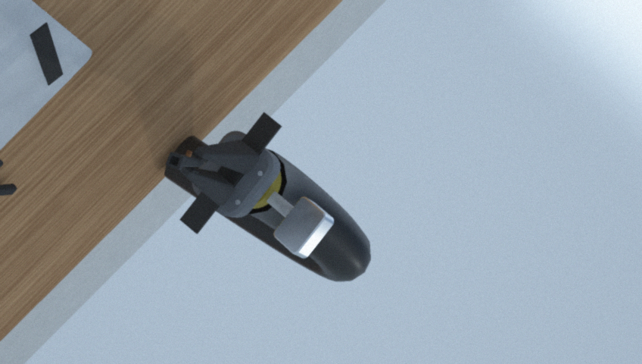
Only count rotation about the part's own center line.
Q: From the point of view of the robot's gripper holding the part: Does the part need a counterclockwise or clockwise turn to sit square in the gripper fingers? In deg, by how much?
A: 17.0° counterclockwise
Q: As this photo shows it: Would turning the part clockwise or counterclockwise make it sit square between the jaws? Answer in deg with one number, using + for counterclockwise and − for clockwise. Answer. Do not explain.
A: -17.0
